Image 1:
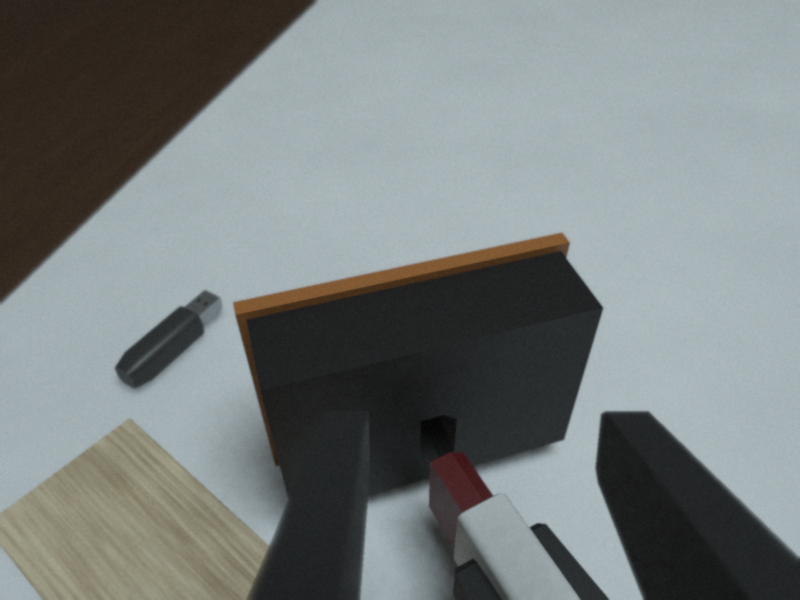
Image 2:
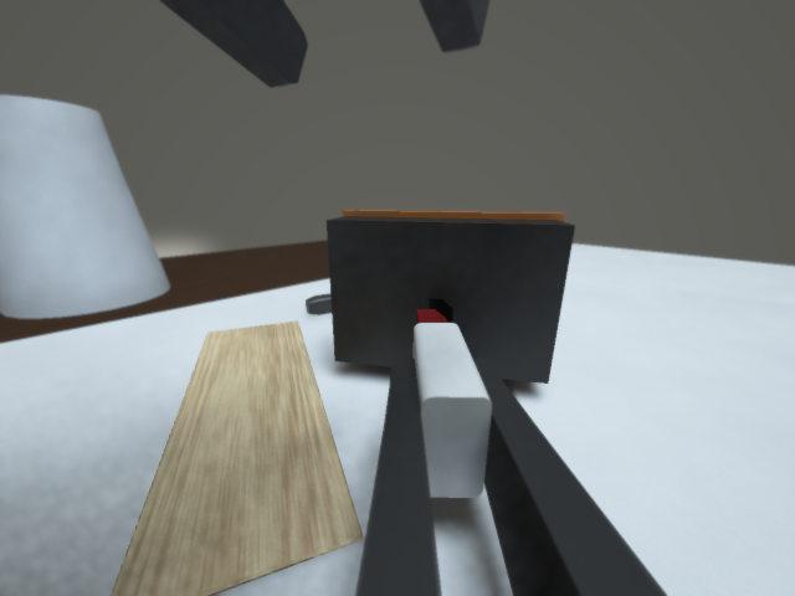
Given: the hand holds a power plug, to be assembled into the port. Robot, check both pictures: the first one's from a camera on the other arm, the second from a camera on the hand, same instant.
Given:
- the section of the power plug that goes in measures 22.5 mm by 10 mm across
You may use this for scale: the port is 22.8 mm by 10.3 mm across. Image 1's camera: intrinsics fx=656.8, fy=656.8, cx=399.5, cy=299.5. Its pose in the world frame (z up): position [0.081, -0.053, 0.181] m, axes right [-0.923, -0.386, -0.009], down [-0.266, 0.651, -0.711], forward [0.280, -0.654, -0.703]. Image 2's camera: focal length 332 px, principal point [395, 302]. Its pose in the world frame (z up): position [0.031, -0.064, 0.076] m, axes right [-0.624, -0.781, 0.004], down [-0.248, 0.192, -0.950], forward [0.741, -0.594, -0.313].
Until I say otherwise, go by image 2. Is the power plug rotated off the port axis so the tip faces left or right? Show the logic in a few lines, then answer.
Tip at [430, 339]
50 mm back along its center line: [451, 441]
If it were straight, that would be at [406, 436]
The difference has a component of 45.8 px right
At about 4.89 px/mm, that's 45.8 / 4.89 = 9.4 mm
Its rear end leans asin(9.4 / 50) = 11° that way, so its tip points left
=> left
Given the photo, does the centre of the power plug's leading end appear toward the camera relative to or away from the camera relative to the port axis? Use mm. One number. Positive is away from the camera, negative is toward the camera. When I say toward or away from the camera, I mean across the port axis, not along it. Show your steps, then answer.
Image 2: tip at [430, 339], port at [438, 327]
Image 1: tip at [445, 476], port at [437, 440]
Let g be the gap along the axis, d the offset away from image 2's camera, and s the offset to the right in image 2
s ≈ -1.7 mm
In image 2 it looks 4.5 mm out along the axis: 0.39 g + 0.92 d + 0.02 s = 4.5
In image 1 it looks 9.3 mm out along the axis: 0.86 g + 0.47 d + 0.2 s = 9.3
Solving: g = 11.1 mm, d = 0.2 mm
=> 0.2
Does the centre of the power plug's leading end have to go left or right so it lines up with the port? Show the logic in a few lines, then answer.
Tip at [430, 339], port at [438, 327]
Gap along the axis ≈ 11.0 mm
Pushed straight in, it lands at [433, 327]
Its miss has a component of 4.6 px left
Scale that way ≈ 2.66 px/mm
Offset = 4.6 / 2.66 = 1.7 mm
=> right
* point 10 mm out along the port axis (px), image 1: [450, 471]
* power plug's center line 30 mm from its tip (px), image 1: [511, 577]
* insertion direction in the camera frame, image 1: [-0.29, -0.67, 0.68]
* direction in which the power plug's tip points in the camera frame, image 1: [-0.47, -0.62, 0.63]
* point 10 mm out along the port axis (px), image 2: [435, 338]
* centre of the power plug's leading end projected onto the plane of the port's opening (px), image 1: [431, 442]
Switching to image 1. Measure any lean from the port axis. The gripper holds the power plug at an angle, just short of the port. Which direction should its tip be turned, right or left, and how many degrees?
Right, 11 degrees
